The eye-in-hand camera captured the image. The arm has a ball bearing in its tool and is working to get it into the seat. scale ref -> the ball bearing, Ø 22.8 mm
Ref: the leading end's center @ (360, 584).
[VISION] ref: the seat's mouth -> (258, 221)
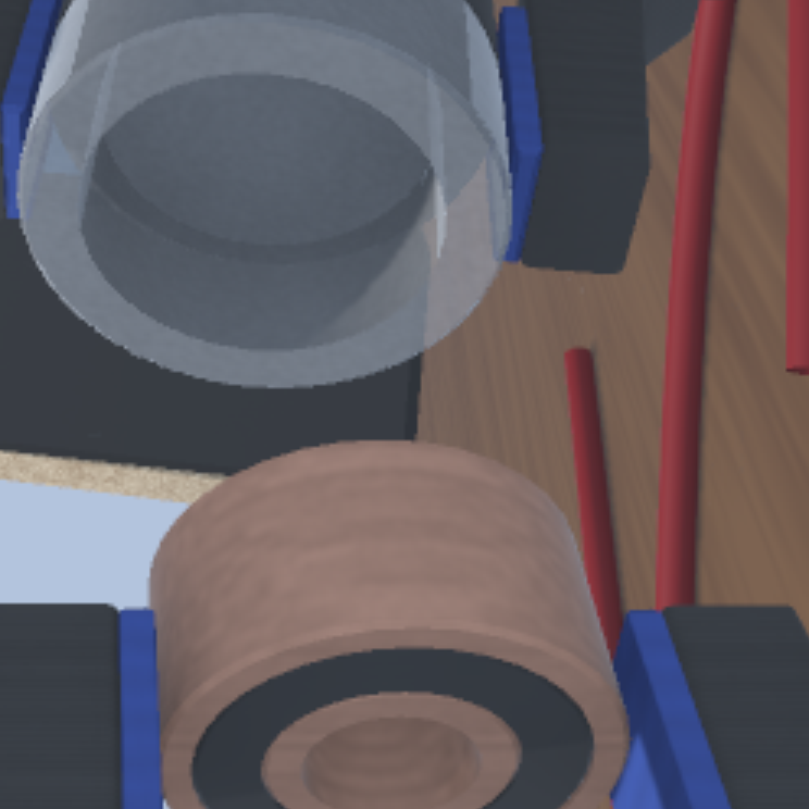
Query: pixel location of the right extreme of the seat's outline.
(445, 231)
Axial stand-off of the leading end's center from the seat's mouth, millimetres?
24 mm
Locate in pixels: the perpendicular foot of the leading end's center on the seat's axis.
(231, 521)
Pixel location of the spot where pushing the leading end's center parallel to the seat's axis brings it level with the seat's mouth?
(364, 277)
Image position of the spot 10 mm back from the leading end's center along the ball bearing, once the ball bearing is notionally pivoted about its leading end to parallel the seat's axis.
(358, 753)
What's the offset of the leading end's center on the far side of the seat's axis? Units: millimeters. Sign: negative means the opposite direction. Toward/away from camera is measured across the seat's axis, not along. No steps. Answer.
4
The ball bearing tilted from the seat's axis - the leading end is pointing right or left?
Left
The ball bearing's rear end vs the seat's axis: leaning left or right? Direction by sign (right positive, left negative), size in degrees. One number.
8
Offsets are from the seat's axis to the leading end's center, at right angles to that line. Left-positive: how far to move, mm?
7 mm
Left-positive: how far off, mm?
-7 mm
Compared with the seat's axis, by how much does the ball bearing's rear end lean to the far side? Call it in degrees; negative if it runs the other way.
-1
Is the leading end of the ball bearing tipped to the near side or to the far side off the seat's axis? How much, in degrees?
Far side, 1°
